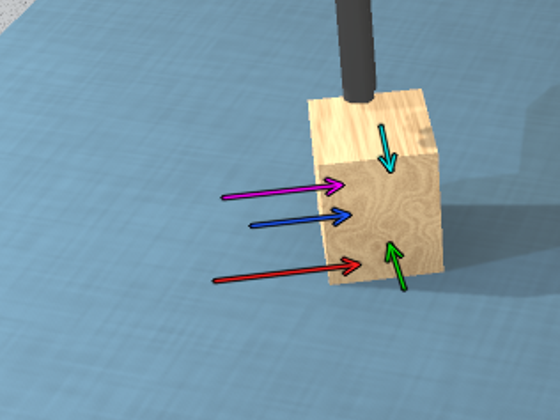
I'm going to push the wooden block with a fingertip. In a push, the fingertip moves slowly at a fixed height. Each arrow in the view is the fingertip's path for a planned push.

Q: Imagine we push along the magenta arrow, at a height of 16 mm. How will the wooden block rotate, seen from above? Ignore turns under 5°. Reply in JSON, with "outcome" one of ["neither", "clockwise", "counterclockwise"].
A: {"outcome": "clockwise"}
